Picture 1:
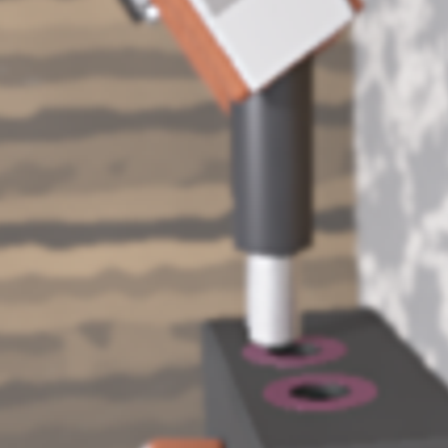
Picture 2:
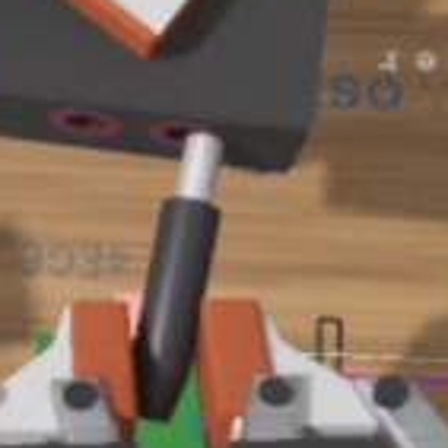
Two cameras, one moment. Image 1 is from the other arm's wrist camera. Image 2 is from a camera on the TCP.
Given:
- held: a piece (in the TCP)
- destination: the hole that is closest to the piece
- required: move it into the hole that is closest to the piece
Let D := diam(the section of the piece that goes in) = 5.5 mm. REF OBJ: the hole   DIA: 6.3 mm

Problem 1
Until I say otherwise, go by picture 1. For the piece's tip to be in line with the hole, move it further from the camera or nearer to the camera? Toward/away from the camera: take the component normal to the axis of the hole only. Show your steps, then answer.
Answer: Picture 1: tip at (275, 341), hole at (294, 350)
Picture 2: tip at (206, 136), hole at (184, 135)
Let g be the gap along the axis, d the offset away from picture 1's camera, and s the offset to the right in picture 1
s ≈ -2.1 mm
In picture 1 it looks 1.0 mm out along the axis: 0.96 g + 0.28 d = 1.0
In picture 2 it looks 3.2 mm across the axis (right is positive): 0.99 d - 0.16 s = 3.2
Solving: g = 0.2 mm, d = 2.9 mm
=> nearer

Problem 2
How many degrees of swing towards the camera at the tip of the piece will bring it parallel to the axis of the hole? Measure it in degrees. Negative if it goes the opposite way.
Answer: 3
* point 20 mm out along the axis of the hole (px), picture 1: (290, 164)
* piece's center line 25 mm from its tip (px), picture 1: (271, 112)
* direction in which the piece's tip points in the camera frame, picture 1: [0.04, 0.90, 0.43]
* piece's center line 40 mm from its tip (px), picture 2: (152, 401)
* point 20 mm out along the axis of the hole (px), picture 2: (166, 265)
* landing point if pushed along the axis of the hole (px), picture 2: (206, 134)
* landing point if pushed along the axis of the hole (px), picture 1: (275, 344)

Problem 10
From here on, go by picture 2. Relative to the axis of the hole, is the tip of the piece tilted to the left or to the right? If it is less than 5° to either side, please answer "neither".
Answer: neither

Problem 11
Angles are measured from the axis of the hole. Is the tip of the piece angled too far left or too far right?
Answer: Too far right

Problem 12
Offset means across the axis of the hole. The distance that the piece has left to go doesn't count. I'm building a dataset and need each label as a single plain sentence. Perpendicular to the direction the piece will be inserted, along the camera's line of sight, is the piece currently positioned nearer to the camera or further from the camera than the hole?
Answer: It is positioned nearer to the camera.

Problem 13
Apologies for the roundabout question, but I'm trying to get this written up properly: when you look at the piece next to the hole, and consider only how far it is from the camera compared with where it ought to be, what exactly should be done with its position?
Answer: Move it farther from the camera
